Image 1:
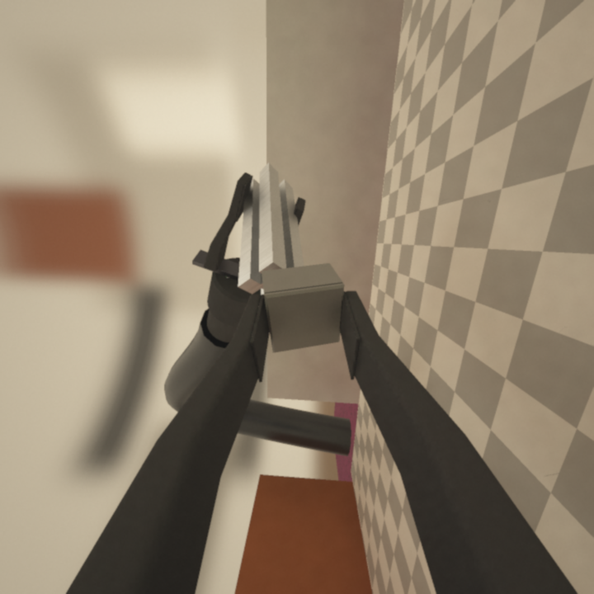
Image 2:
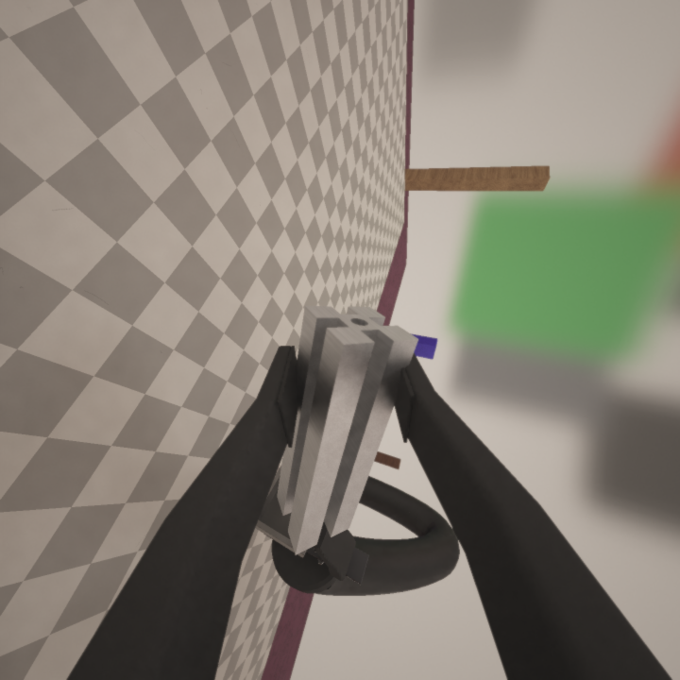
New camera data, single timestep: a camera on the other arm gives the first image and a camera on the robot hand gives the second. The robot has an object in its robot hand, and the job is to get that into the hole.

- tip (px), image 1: [273, 286]
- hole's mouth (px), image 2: [292, 503]
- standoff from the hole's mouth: 15.5 mm
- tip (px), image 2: [312, 511]
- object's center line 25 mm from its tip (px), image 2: [319, 481]
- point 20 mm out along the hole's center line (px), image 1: [292, 278]
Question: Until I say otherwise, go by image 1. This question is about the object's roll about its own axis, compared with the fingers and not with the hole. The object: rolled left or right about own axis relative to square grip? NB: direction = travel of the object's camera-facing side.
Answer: right
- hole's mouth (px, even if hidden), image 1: [297, 295]
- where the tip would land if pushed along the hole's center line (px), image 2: [310, 516]
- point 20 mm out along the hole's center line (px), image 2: [293, 496]
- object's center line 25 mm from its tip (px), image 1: [271, 257]
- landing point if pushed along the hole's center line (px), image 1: [275, 299]
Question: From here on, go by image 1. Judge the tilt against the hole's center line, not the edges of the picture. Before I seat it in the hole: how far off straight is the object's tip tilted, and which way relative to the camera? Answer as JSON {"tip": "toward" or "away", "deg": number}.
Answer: {"tip": "away", "deg": 21}
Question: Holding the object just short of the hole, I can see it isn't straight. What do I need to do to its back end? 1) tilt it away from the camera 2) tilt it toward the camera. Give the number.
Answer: 1
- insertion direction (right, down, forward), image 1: [0.18, 0.55, -0.82]
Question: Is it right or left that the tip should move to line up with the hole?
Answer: right
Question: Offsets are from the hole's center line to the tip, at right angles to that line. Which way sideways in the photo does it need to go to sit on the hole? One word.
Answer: right
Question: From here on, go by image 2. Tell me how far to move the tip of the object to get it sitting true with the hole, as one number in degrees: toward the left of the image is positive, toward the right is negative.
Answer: -4°
